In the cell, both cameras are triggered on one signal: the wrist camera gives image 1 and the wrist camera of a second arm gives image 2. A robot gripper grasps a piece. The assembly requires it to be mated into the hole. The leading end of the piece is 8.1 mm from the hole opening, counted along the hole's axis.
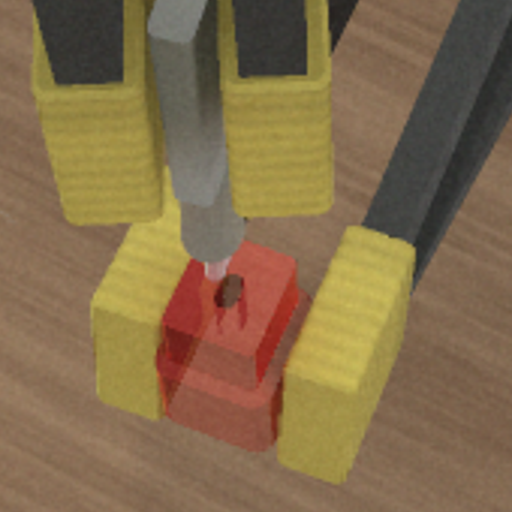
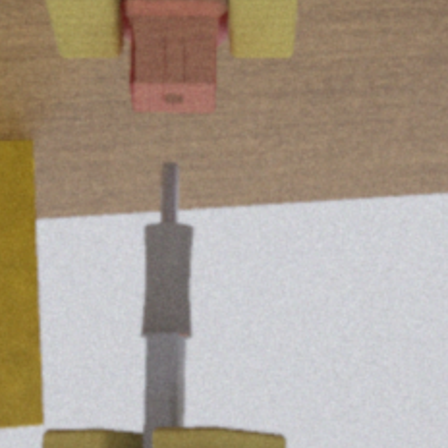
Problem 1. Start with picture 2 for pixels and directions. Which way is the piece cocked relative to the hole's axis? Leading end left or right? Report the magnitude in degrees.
0 deg
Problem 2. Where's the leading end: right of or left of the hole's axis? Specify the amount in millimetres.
left, 0.2 mm
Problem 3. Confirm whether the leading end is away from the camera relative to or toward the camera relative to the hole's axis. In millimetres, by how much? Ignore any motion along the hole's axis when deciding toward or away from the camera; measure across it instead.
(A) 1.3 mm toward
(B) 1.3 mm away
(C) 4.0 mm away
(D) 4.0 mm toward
B
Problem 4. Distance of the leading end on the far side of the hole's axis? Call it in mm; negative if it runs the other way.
1.3
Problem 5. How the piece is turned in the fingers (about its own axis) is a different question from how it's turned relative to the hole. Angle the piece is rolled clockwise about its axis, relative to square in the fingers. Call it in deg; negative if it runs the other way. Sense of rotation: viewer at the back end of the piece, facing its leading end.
18
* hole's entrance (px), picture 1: (229, 291)
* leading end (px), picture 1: (217, 266)
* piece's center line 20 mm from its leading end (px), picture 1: (204, 167)
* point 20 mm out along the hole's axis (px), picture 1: (218, 197)
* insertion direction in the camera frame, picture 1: [0.00, 0.47, 0.88]
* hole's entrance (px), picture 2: (173, 98)
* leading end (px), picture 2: (170, 165)
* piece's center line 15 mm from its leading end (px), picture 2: (167, 289)
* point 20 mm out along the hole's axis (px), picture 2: (169, 261)
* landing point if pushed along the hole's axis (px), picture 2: (171, 101)
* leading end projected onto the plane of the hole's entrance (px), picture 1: (222, 301)
